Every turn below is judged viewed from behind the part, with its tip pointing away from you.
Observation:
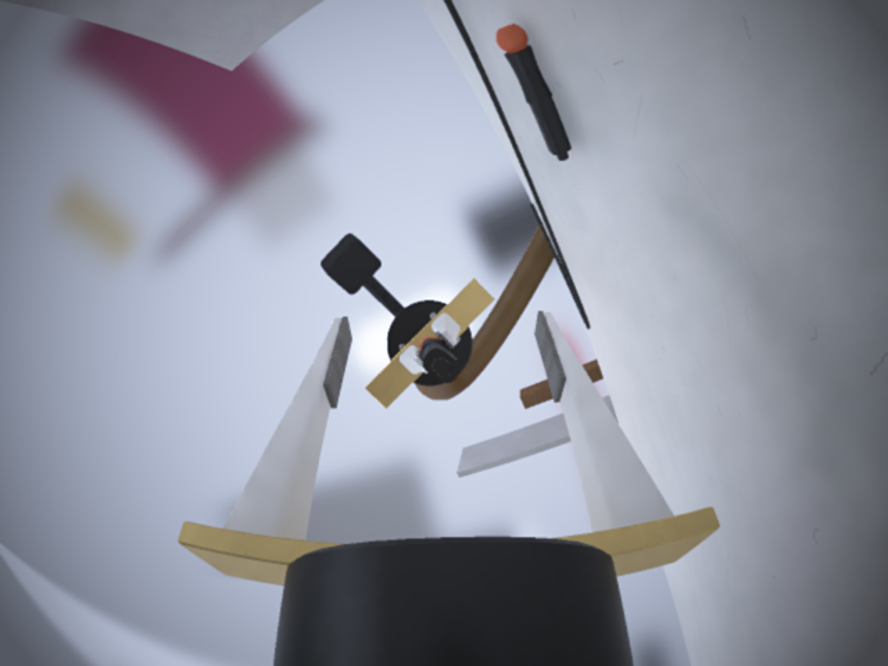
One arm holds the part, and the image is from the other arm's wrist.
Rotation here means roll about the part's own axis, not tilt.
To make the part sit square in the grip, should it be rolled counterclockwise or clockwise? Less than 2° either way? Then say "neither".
counterclockwise
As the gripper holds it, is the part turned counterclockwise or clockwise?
clockwise
